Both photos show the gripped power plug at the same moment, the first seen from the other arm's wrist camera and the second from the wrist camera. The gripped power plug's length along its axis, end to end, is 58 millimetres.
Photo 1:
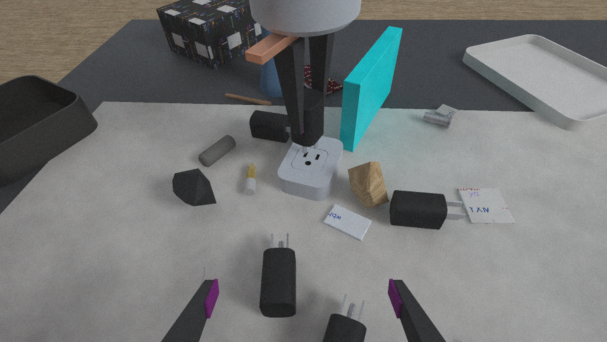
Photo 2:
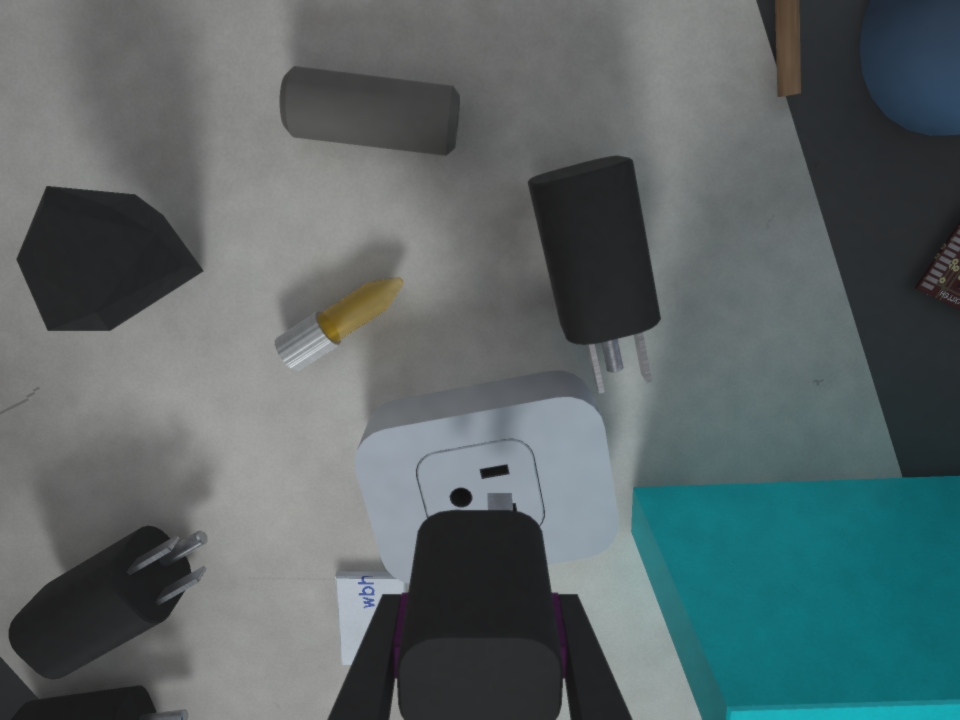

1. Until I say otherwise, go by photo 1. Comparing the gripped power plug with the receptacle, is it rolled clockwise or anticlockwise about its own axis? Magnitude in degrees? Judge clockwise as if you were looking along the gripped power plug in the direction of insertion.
Clockwise, 11 degrees
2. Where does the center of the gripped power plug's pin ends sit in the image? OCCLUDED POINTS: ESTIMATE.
(307, 148)
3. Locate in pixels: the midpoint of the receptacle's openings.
(309, 159)
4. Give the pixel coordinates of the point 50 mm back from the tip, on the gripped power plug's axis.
(306, 105)
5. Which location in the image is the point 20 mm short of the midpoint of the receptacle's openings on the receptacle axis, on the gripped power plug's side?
(309, 144)
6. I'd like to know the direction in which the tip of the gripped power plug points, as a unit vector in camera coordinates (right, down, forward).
[0.03, 0.68, 0.73]
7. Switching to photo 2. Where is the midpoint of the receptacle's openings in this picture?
(481, 494)
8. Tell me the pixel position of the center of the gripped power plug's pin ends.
(480, 515)
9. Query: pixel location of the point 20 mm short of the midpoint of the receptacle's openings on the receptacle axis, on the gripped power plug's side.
(481, 534)
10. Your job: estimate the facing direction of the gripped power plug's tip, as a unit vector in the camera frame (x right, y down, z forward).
[0.00, -0.33, 0.94]
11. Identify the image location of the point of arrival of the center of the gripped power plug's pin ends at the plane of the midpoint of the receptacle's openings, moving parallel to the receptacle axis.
(480, 488)
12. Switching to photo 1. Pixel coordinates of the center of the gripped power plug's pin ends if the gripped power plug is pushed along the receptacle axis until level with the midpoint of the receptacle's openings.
(308, 158)
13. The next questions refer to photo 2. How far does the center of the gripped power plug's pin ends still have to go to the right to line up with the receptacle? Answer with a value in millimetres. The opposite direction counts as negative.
+0.3
